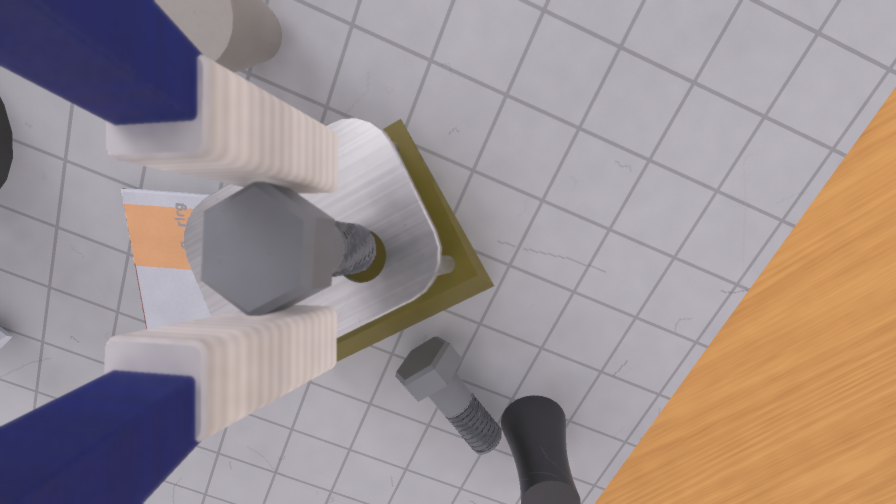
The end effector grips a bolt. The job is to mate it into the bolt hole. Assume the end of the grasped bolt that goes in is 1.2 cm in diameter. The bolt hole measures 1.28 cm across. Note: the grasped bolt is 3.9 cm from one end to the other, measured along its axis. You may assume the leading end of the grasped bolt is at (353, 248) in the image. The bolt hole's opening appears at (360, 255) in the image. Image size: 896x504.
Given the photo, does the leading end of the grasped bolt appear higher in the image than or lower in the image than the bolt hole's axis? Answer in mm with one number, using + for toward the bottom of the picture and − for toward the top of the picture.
-1.7

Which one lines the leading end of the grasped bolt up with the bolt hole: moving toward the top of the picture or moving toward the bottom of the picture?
down

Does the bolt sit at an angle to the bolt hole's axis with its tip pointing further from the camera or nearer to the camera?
further

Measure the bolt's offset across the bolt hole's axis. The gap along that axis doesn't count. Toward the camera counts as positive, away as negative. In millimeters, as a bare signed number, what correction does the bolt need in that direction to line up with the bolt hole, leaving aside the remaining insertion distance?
1.6

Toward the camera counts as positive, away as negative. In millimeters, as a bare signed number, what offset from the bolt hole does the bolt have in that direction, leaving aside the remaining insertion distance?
-1.6
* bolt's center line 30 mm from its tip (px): (284, 249)
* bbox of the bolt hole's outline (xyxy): [335, 228, 385, 282]
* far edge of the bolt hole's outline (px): (335, 255)
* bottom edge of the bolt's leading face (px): (353, 272)
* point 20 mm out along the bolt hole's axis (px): (318, 256)

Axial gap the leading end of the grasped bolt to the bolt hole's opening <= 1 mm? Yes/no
yes
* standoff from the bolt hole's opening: 0.3 mm
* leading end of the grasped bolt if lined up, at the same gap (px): (359, 255)
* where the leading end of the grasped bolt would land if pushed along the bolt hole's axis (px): (353, 248)
